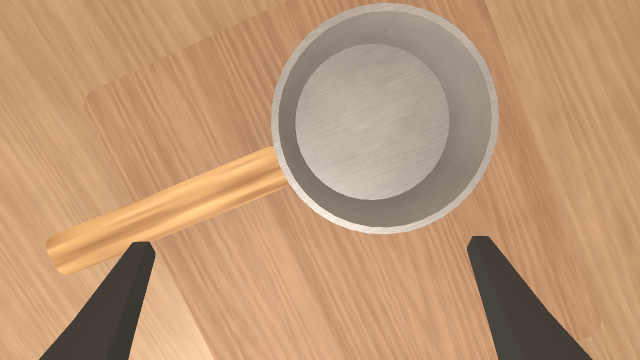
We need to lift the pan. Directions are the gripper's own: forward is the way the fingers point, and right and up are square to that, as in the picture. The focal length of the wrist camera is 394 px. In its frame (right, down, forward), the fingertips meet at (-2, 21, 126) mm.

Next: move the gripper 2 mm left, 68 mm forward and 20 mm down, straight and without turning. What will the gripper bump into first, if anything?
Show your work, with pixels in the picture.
Path of the gripper's tip: (312, 244) to (306, 145)
Height above the table: 114 mm to 49 mm
Nothing is in the way.
Answer: Nothing
